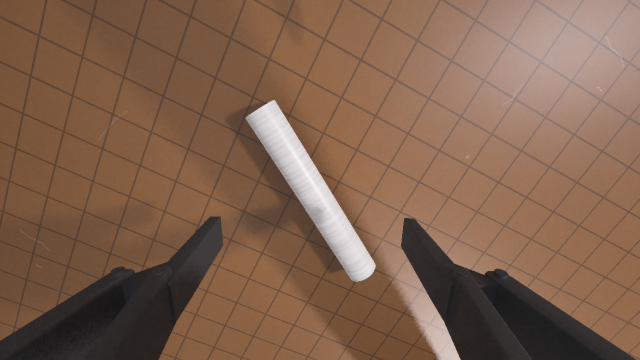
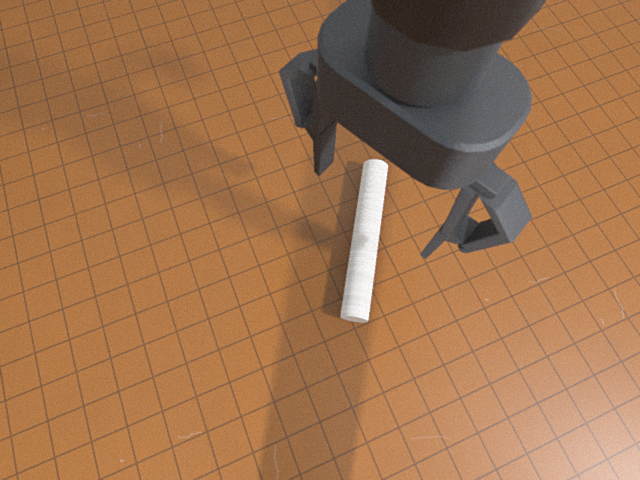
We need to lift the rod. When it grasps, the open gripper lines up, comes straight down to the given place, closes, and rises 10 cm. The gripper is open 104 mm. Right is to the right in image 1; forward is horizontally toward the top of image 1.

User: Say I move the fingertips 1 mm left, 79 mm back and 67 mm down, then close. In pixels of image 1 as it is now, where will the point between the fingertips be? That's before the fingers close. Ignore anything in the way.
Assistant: (313, 276)

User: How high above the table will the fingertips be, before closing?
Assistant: 9 mm

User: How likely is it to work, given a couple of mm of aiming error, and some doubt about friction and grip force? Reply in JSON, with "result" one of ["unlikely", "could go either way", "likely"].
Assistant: {"result": "unlikely"}
